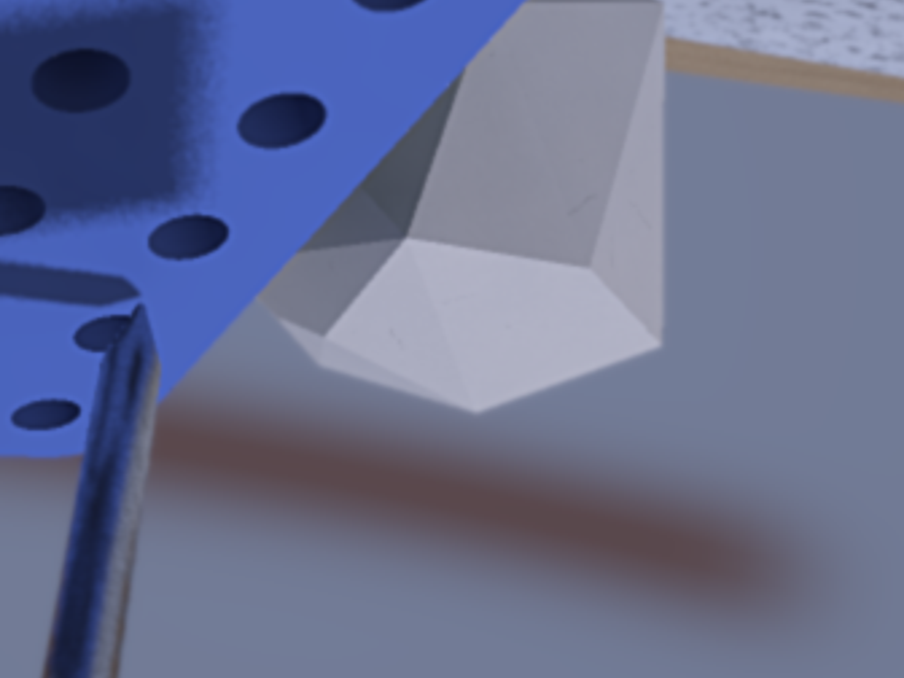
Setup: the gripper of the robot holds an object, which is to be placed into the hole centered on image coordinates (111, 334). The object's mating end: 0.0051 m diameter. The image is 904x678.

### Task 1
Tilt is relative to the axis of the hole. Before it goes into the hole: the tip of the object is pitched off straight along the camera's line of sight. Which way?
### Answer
Away from the lens
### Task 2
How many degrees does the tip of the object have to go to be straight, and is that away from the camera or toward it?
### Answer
19°, toward the camera
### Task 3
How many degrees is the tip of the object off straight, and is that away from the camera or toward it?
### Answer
19°, away from the camera
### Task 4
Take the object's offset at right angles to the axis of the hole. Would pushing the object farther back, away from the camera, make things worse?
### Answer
No
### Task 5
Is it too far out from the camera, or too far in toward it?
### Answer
Too far in toward the camera, 6.5 mm.
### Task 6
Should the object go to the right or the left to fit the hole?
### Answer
It should go to the left.
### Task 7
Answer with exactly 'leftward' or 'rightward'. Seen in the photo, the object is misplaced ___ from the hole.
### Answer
rightward
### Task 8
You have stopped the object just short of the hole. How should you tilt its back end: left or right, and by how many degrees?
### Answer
Right, 12°
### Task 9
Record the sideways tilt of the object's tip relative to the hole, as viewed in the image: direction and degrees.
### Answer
Right, 12°
